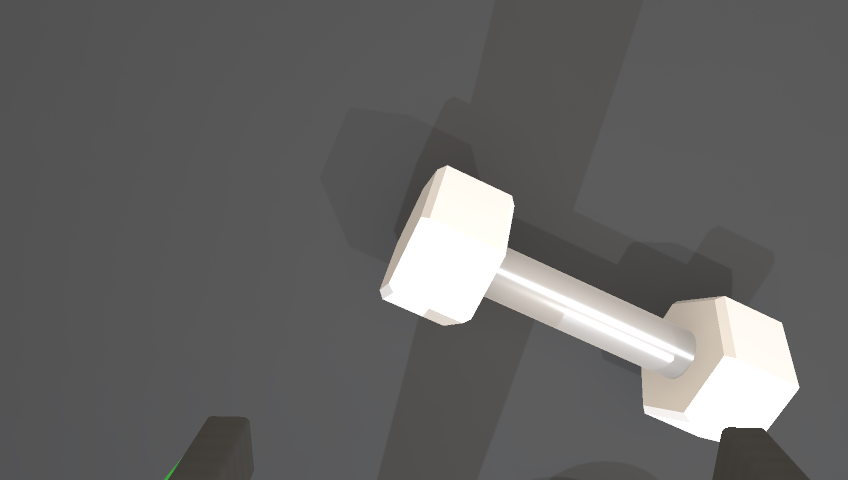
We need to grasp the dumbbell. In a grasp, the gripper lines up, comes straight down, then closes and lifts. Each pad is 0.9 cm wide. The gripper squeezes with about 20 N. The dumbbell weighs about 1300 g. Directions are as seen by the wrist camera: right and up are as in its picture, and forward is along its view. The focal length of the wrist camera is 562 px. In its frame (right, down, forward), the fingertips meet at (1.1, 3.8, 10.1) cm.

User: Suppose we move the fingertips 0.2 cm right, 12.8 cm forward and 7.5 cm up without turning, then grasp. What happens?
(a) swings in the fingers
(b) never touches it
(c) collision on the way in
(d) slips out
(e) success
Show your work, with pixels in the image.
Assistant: Open fingertips: (354, 147) and (558, 150)
Their height above the table: 3.1 cm
Way in: clear.
Between the pads: nothing. They close 0.5 cm to the side of it.
Answer: b
